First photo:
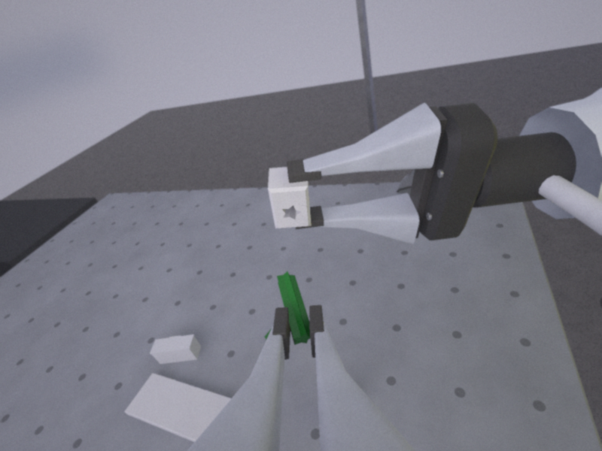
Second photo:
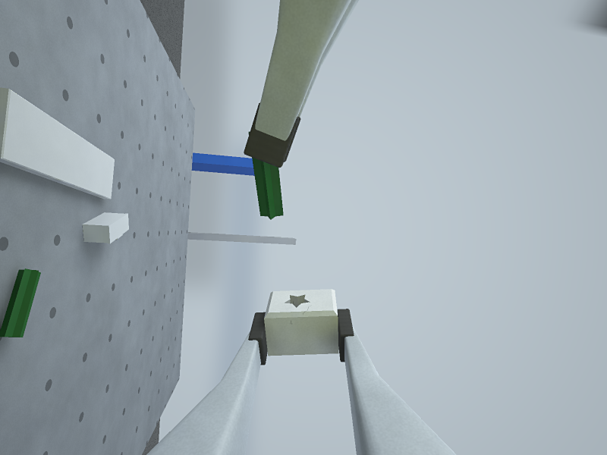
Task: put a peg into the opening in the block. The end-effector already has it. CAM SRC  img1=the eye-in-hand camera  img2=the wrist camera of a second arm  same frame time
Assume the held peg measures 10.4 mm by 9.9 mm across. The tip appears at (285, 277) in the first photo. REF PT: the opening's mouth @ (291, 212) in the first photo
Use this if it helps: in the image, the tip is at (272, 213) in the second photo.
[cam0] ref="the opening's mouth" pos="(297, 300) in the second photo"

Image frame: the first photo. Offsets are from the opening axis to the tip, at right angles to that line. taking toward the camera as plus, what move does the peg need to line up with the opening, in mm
+9.1 mm
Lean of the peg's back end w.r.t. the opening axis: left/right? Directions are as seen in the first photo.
right
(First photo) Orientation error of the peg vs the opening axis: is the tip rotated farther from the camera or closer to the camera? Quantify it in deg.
2° farther
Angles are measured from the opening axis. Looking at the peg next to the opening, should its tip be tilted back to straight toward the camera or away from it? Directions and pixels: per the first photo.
Its tip should be tilted back toward the camera.
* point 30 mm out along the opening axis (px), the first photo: (291, 250)
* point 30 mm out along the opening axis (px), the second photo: (293, 240)
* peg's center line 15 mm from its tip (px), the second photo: (268, 182)
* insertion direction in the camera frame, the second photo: [0.05, 0.95, 0.32]
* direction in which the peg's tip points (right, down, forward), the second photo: [0.04, 0.85, 0.53]
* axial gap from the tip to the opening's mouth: 0.0416 m
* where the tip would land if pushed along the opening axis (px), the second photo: (279, 296)
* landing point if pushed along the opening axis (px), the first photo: (285, 223)
